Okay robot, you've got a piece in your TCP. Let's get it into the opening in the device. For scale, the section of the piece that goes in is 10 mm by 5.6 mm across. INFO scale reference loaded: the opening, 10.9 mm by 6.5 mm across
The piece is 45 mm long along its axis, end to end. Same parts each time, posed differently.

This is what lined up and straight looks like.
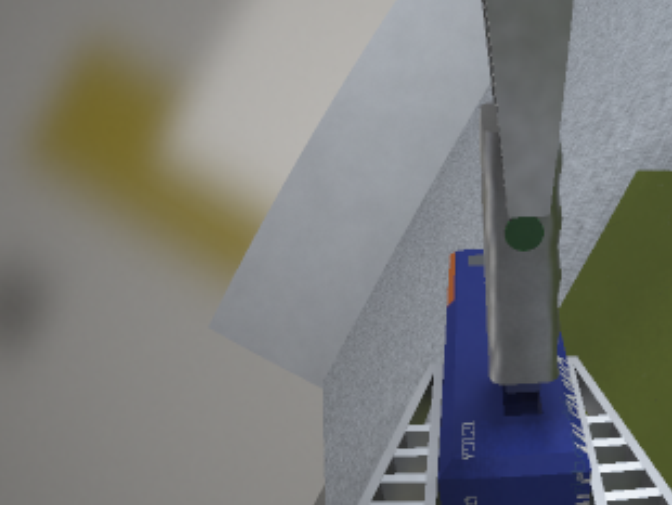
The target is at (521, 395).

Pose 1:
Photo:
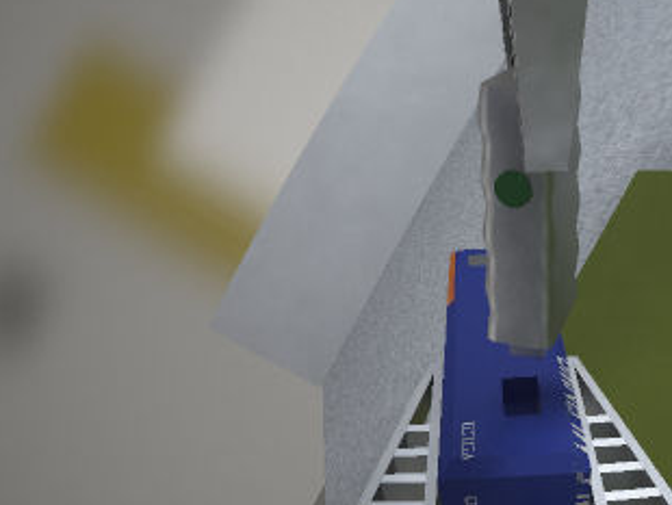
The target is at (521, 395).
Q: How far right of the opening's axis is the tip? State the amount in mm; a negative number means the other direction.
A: +2.4

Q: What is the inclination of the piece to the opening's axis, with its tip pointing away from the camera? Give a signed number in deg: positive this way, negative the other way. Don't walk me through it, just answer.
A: 0

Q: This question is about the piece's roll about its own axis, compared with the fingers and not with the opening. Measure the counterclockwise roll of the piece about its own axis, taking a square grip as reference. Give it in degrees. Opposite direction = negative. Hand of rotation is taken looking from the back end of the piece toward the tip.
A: -22

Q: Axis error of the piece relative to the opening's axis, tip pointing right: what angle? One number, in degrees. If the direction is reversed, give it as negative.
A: 0
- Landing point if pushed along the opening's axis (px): (534, 387)
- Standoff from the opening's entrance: 9.9 mm

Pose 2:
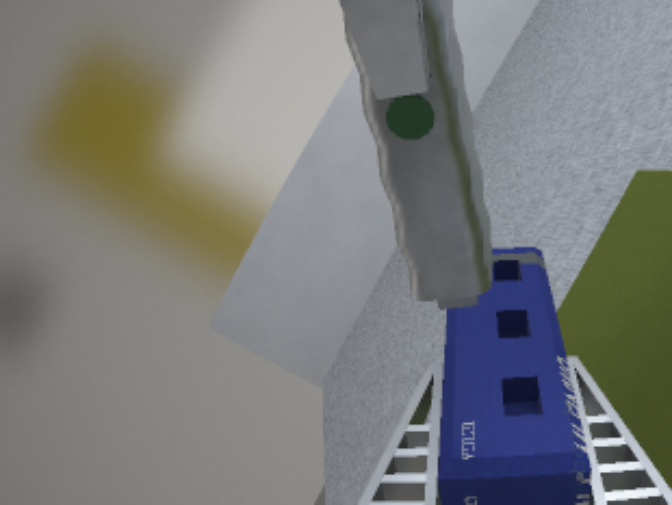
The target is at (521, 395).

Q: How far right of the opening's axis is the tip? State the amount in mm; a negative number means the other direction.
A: -9.1

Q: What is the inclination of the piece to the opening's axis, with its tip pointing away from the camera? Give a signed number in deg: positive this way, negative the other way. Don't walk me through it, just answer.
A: +9

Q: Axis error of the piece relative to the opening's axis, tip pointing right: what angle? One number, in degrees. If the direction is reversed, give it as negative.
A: +6
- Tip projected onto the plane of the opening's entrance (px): (468, 420)
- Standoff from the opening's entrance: 25.4 mm

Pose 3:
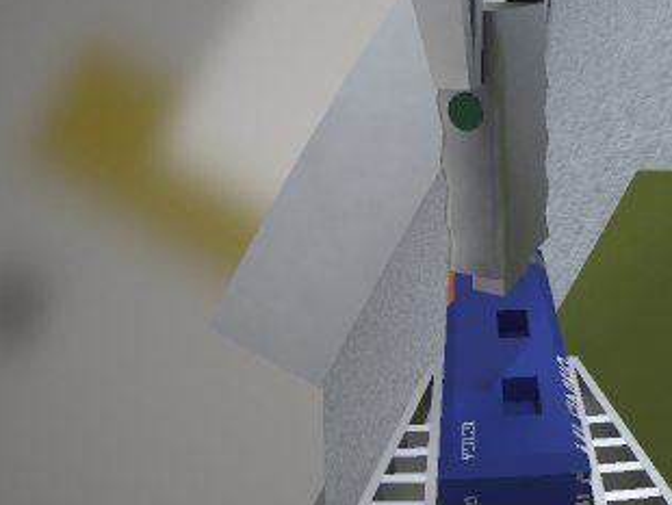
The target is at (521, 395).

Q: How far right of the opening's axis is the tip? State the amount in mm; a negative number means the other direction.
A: -3.0

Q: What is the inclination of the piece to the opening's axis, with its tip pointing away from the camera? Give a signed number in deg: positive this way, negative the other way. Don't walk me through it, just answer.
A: 0

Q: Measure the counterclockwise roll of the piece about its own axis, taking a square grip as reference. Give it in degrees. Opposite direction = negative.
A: 0

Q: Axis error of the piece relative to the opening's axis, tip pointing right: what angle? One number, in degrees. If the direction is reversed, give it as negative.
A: 0
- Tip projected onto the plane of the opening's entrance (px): (504, 374)
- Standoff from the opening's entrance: 19.6 mm

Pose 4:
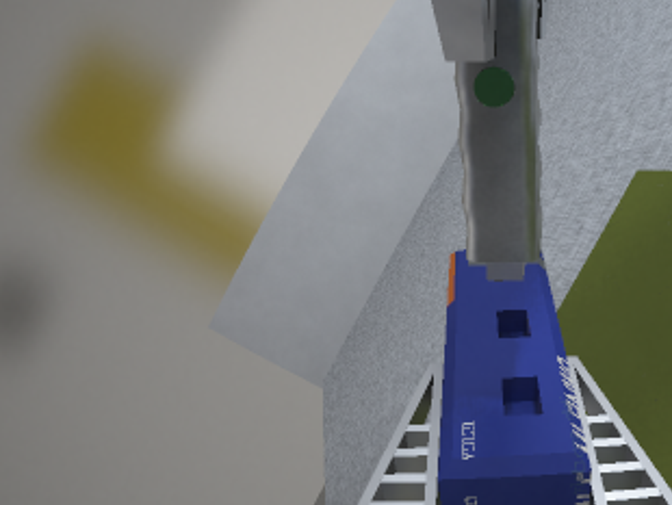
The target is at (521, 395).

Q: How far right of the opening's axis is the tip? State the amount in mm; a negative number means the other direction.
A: -1.9

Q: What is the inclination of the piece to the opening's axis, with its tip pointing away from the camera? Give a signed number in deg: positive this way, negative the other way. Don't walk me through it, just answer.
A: 0

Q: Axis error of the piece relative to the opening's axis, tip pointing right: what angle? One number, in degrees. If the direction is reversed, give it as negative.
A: +1
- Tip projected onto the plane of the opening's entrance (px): (510, 384)
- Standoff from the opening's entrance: 23.6 mm

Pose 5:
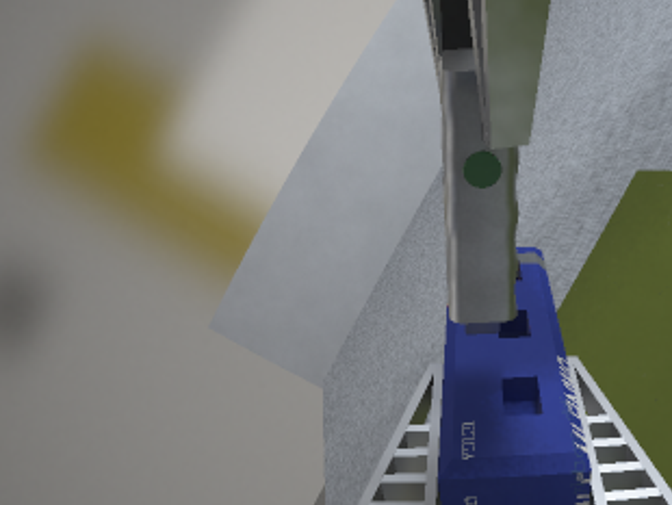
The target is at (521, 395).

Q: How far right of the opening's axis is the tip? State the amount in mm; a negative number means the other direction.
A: -6.7

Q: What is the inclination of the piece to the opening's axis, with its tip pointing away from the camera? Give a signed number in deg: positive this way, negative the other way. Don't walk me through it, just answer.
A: +2

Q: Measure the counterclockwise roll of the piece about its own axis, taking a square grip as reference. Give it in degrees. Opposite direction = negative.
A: -12

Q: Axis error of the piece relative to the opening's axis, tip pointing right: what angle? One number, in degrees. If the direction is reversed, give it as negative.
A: -2
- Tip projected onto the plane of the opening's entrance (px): (483, 373)
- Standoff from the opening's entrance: 11.9 mm

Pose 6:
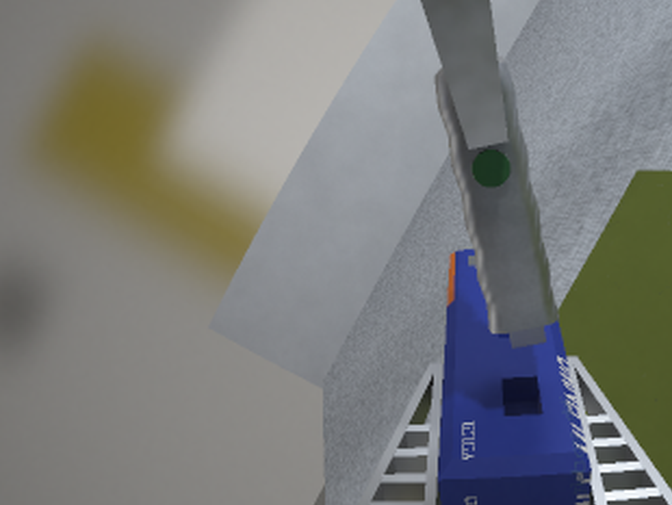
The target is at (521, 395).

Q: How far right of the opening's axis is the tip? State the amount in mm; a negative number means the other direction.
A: +1.1

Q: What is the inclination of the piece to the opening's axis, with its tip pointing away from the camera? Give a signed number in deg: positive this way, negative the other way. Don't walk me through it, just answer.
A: -5

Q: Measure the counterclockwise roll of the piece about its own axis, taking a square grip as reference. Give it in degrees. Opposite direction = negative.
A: 0

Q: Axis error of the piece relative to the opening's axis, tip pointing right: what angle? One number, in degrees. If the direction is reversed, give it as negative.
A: +10
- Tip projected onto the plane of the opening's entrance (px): (527, 387)
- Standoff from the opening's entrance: 11.7 mm

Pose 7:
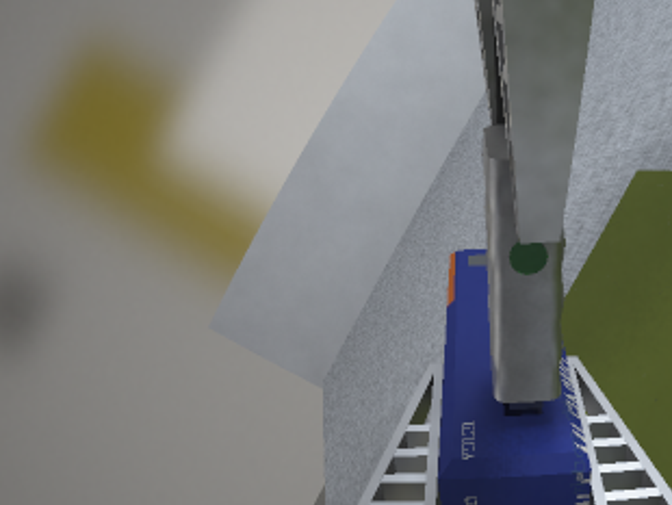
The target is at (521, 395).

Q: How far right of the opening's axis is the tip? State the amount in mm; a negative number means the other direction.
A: +0.4

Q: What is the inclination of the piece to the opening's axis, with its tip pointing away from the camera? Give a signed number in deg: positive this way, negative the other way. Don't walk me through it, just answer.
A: 0

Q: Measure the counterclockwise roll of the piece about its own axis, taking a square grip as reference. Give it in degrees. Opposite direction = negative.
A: -3

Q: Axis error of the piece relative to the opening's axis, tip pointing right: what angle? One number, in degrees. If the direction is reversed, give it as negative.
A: 0
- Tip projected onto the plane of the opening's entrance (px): (523, 395)
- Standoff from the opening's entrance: 0.8 mm
